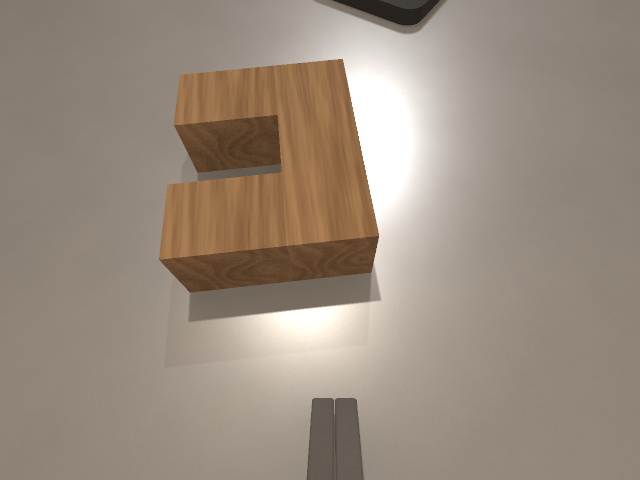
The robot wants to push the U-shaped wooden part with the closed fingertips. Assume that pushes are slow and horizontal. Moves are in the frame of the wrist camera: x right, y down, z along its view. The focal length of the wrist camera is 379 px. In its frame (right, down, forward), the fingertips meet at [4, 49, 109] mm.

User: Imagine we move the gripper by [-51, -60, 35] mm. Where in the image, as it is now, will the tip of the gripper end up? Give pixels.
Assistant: [196, 211]

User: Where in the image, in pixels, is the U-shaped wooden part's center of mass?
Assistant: [279, 168]

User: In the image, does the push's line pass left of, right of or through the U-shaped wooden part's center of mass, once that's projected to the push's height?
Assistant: Left of it

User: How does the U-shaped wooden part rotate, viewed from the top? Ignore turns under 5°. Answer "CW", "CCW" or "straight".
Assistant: CW

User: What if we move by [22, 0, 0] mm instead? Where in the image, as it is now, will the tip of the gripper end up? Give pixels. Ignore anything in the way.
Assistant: [409, 410]

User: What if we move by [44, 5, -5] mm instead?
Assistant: [493, 437]
